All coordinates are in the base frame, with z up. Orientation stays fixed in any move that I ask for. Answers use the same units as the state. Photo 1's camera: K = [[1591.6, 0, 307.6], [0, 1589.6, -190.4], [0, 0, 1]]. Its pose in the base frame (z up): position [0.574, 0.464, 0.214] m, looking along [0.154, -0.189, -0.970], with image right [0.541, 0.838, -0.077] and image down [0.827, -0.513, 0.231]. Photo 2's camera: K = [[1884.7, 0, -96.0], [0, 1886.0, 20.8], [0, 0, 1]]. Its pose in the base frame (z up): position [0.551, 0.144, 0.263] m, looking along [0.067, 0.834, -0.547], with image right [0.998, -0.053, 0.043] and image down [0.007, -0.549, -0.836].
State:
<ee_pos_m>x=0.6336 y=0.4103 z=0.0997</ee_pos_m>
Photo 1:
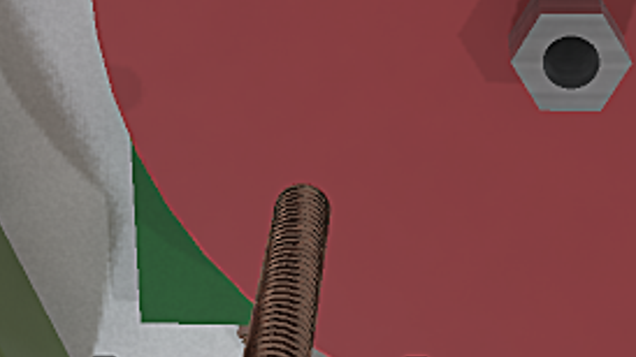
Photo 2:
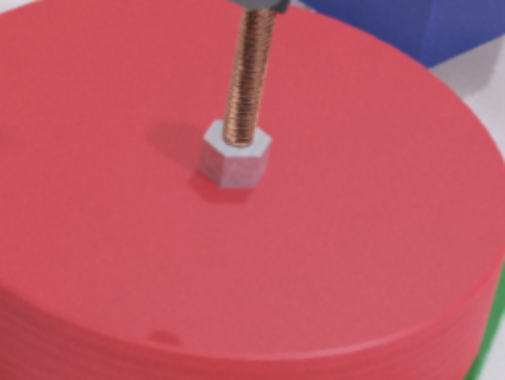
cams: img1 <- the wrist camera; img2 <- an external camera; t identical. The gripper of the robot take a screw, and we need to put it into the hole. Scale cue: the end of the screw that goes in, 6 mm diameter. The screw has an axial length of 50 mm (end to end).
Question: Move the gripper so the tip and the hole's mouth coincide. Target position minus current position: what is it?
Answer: x=0.0089 y=0.0288 z=-0.0218
